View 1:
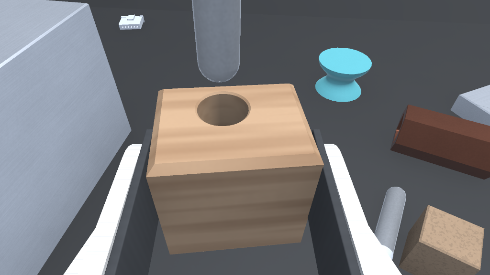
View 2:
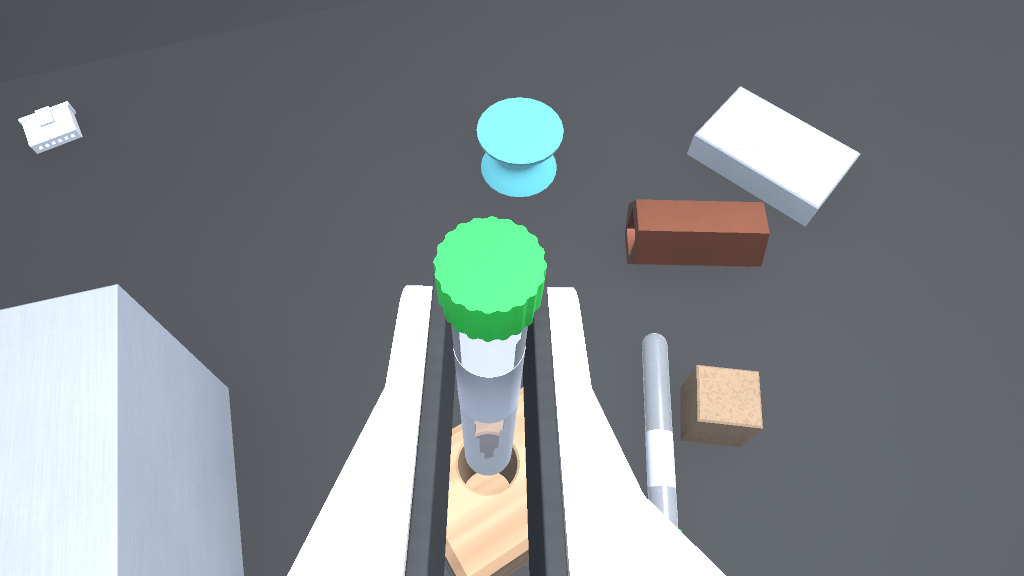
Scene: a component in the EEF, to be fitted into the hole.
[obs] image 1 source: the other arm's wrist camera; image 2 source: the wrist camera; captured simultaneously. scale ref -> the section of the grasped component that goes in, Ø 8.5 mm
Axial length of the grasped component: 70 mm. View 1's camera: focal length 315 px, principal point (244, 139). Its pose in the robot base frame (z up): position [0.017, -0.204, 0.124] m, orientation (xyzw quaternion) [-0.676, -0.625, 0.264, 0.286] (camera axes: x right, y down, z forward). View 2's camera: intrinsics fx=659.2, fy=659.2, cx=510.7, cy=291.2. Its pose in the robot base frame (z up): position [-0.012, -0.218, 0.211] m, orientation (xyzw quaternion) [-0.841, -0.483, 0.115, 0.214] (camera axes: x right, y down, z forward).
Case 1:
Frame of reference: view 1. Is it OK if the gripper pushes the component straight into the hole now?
Yes. It's lined up and straight, so push it straight in.
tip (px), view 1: (219, 78)
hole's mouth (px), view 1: (222, 107)
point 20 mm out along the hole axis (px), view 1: (220, 23)
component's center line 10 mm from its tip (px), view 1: (217, 33)
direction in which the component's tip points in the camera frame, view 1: [-0.02, 0.72, 0.70]
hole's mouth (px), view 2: (487, 462)
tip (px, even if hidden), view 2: (488, 457)
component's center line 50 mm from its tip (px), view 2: (489, 349)
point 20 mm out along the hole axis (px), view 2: (488, 433)
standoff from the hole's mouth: 8 mm
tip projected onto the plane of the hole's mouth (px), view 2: (487, 468)
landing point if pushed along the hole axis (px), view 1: (220, 110)
